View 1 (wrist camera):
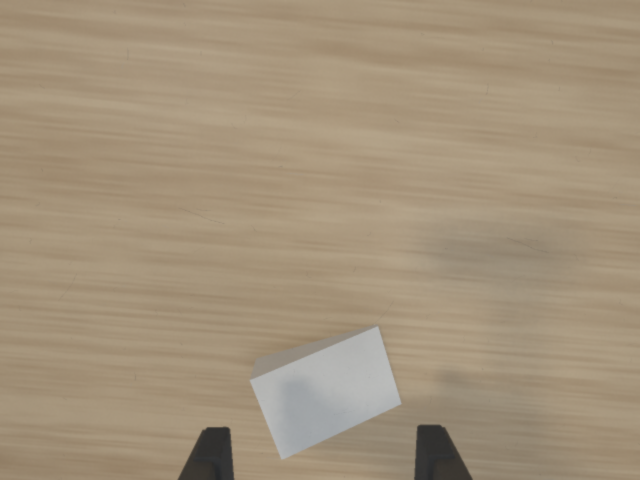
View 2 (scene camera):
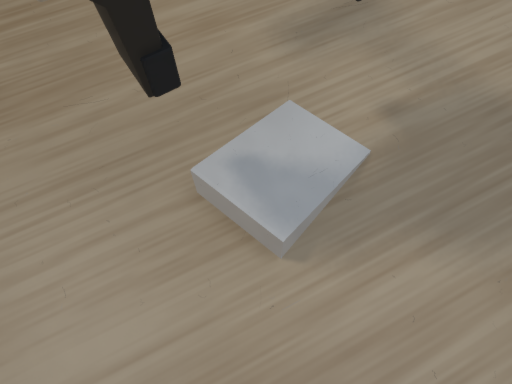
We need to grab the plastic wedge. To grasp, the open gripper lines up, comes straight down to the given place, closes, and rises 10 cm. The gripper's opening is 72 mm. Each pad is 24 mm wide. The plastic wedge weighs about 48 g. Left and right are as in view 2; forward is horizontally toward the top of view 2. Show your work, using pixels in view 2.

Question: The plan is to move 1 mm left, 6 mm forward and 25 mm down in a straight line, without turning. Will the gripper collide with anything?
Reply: Path of the gripper's tip: (254, 20) to (253, 60)
Height above the table: 81 mm to 56 mm
Nothing is in the way.
Answer: No
